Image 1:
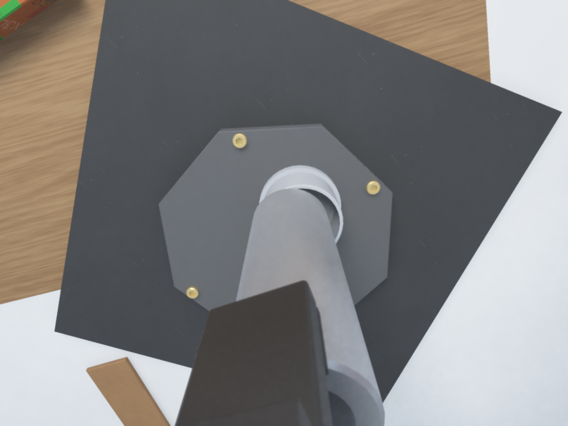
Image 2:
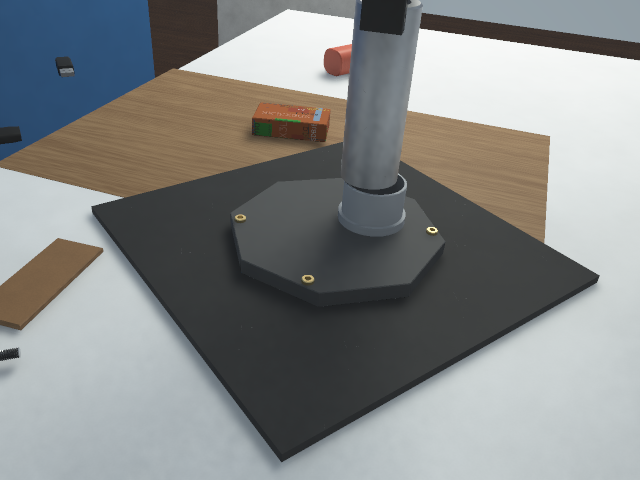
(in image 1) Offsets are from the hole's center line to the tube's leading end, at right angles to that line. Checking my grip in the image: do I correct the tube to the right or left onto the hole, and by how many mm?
Right, 5.1 mm

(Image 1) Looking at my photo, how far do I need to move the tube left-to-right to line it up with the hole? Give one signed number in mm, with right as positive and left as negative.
+5.1 mm

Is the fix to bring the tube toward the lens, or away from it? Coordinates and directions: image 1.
Away from the lens, 0.9 mm.
